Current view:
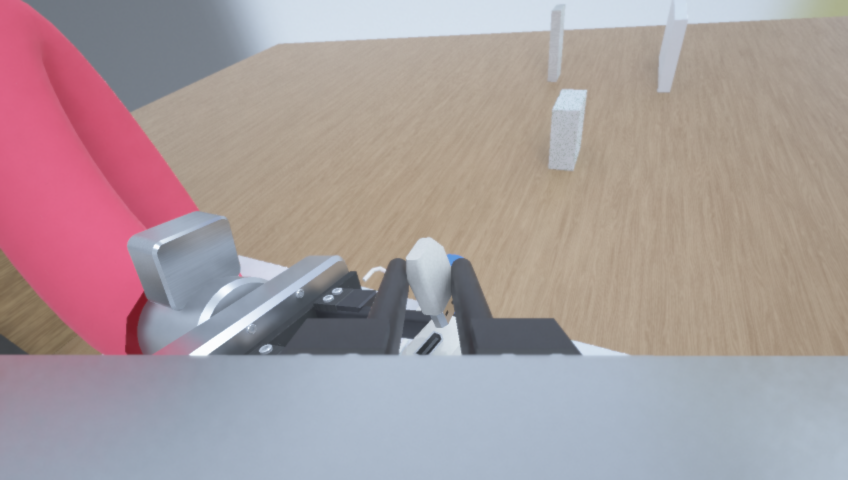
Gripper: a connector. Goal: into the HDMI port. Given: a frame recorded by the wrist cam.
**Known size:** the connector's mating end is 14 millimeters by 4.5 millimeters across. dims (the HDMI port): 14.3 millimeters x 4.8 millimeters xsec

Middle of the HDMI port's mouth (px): (430, 344)
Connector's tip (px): (448, 315)
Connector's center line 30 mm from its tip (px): (421, 254)
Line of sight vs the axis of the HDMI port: 47 degrees
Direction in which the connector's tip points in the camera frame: [0.34, 0.80, 0.49]
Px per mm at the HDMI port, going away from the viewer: 1.8

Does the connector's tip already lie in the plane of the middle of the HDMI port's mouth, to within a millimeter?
No
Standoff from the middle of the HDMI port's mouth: 0.014 m
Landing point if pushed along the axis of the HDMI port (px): (446, 342)

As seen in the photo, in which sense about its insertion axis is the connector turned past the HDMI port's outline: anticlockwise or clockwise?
anticlockwise

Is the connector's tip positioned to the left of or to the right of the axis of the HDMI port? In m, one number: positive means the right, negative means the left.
0.007

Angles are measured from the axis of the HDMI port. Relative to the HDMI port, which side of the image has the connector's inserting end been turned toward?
Right

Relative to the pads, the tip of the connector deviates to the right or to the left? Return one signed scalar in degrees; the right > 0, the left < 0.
19

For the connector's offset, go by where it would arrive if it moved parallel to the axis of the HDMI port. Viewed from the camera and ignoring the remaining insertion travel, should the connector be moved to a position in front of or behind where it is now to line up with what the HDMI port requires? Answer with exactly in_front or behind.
in_front

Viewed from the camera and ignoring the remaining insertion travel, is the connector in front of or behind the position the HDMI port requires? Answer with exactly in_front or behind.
behind

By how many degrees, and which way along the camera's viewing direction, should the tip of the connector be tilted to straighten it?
4° toward the camera
